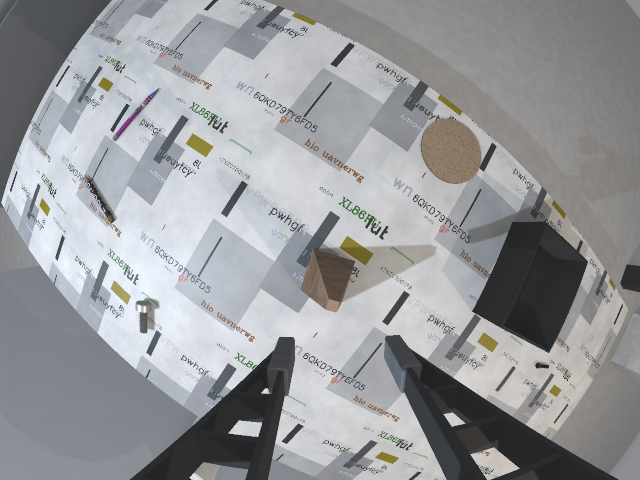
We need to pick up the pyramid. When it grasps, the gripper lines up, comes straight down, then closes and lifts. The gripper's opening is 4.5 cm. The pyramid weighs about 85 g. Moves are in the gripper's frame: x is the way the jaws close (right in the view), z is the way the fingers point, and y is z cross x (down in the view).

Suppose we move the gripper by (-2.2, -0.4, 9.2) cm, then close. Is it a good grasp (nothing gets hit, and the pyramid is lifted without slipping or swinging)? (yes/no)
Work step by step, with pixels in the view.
Open fingertips: (278, 296) and (333, 297)
Their height above the table: 10.8 cm
Way in: a finger hits the pyramid at (336, 312).
Answer: no
